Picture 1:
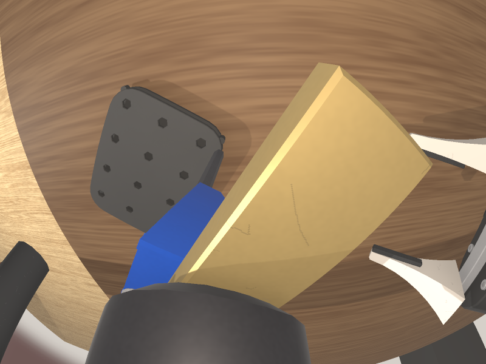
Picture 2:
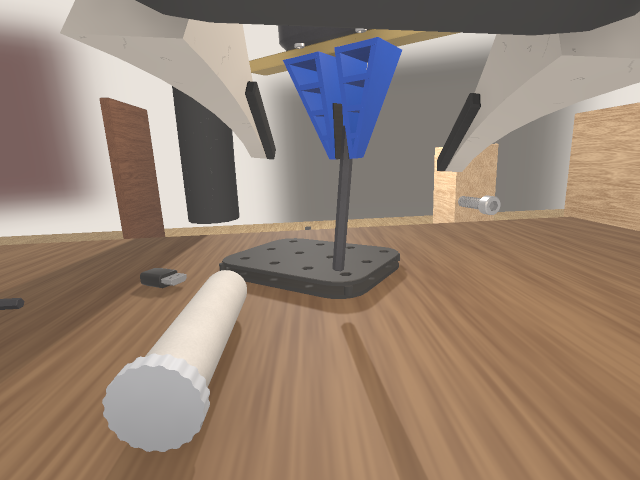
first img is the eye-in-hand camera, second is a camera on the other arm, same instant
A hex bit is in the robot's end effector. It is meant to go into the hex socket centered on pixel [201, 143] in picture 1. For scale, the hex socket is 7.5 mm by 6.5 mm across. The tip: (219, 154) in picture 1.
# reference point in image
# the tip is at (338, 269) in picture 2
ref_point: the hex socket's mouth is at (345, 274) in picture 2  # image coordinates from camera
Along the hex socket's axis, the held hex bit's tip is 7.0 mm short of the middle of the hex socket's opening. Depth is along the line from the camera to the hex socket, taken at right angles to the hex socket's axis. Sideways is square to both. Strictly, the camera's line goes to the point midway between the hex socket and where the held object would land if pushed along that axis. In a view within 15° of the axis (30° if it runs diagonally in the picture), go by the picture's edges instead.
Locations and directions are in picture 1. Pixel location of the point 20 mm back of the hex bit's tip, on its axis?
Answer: (214, 164)
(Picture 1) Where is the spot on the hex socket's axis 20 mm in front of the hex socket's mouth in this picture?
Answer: (194, 155)
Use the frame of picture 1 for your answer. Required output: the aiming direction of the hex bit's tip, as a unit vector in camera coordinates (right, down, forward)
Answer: [0.04, -0.41, 0.91]
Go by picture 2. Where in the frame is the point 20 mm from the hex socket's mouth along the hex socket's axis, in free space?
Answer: (344, 242)
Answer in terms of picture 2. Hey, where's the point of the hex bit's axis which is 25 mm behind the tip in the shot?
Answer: (341, 227)
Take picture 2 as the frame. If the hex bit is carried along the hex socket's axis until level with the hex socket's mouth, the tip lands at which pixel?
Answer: (338, 281)
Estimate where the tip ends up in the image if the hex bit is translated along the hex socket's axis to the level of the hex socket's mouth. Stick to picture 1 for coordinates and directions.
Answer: (220, 149)
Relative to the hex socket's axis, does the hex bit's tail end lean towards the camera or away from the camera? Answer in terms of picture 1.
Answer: Towards
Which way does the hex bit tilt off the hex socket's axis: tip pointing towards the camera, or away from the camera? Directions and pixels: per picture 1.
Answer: Away
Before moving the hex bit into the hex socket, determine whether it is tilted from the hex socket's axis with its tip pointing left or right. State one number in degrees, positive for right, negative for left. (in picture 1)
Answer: 3
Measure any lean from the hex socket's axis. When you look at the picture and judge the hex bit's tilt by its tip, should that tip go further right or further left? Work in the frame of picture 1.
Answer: The tip should go further left.
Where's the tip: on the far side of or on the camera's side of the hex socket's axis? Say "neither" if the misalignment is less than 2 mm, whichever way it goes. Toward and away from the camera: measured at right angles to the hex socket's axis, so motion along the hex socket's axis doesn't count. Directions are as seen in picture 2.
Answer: Camera's side
